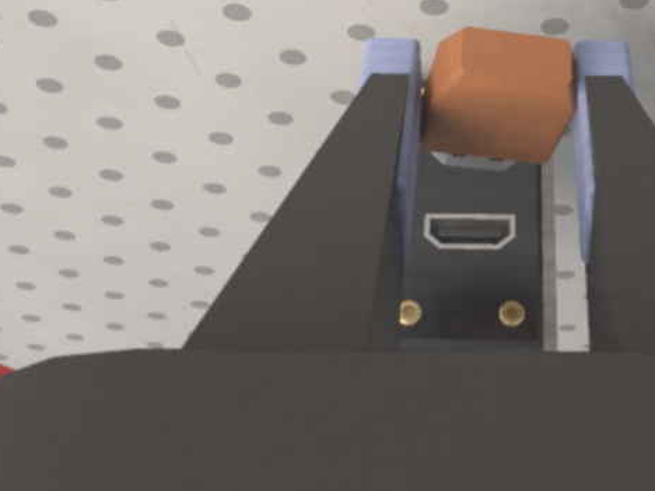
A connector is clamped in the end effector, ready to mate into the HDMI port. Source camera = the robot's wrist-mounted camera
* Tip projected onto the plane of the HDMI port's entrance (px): (474, 225)
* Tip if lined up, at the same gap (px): (467, 162)
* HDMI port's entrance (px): (469, 231)
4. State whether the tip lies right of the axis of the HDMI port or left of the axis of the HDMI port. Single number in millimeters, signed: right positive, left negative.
+1
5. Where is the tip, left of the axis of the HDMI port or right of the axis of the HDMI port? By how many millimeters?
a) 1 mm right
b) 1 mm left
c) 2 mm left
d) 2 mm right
a
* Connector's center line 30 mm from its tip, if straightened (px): (471, 49)
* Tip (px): (473, 156)
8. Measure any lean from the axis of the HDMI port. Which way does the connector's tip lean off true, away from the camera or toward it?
Away
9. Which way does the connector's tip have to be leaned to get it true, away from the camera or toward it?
Toward
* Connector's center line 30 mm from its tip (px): (513, 62)
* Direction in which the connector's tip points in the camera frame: [-0.22, 0.53, 0.82]
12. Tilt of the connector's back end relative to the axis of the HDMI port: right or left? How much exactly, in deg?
Right, 11°
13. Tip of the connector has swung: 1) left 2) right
1
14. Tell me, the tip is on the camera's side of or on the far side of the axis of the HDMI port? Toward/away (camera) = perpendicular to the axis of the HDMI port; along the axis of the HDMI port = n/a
Far side
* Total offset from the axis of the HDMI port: 1 mm
